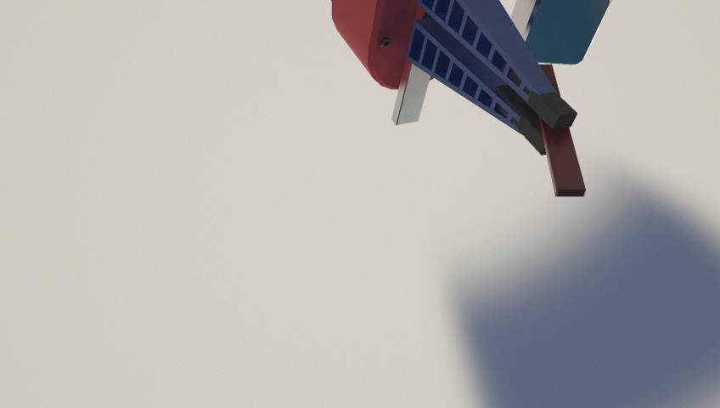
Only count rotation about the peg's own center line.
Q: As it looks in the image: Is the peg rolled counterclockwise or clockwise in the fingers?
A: counterclockwise
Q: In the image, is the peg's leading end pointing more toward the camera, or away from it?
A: toward
